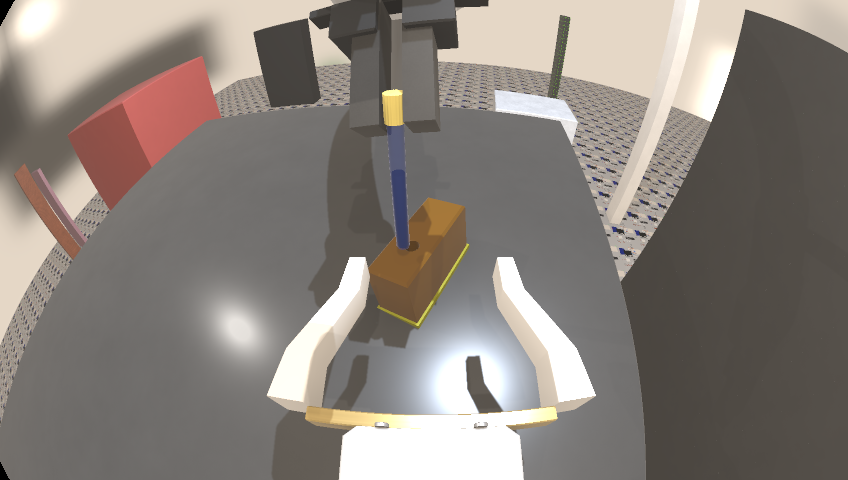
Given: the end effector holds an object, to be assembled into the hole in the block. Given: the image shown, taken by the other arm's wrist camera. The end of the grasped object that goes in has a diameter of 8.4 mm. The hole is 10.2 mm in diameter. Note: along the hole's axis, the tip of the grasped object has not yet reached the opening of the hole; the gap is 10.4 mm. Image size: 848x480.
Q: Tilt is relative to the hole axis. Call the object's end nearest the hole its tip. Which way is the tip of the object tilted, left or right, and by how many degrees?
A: Left, 6 degrees

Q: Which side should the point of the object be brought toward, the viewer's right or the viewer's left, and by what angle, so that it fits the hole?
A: The viewer's right, 6°

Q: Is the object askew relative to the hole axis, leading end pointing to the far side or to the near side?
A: far side

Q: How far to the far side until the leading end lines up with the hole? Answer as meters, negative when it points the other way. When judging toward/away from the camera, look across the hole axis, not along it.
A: 0.009

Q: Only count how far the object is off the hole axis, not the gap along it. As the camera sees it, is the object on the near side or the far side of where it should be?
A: the near side

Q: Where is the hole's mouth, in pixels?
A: [411, 245]

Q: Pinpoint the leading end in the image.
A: [403, 245]

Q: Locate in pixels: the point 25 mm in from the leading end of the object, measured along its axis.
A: [400, 214]

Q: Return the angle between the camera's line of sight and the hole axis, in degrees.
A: 46

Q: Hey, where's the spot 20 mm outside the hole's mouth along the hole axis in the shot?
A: [407, 223]

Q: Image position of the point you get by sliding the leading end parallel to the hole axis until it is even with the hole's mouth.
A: [405, 256]

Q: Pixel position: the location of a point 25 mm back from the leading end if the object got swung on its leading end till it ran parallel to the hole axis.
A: [396, 214]
